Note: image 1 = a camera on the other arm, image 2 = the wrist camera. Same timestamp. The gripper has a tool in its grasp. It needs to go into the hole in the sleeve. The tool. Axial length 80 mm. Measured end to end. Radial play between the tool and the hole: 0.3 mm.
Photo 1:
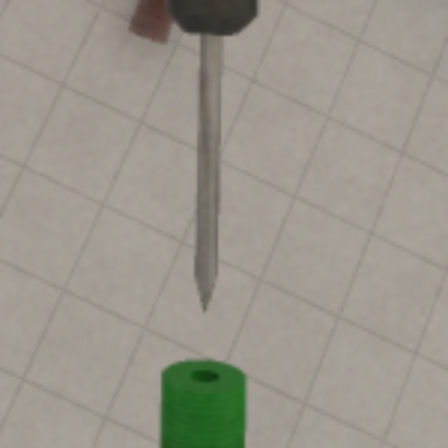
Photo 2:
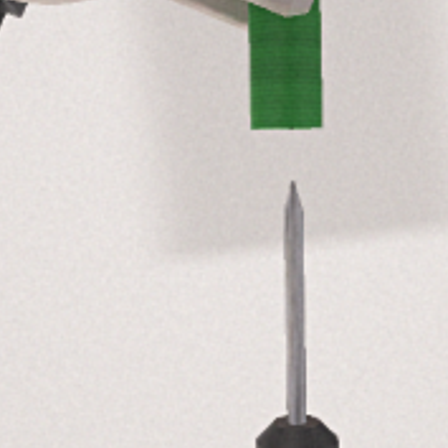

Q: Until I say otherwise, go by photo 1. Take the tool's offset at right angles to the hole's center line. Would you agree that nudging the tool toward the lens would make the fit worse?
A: No

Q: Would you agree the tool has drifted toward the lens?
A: No
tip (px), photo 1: (205, 311)
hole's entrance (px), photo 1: (203, 376)
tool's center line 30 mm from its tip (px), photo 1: (211, 11)
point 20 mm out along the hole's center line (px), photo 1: (208, 171)
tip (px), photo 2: (292, 180)
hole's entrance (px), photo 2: (286, 128)
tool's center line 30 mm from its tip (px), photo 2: (297, 441)
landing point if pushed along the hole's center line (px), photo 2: (291, 128)
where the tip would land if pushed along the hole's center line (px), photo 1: (203, 373)

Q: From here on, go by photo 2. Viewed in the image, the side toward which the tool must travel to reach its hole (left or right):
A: Left

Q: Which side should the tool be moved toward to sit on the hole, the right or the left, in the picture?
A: left
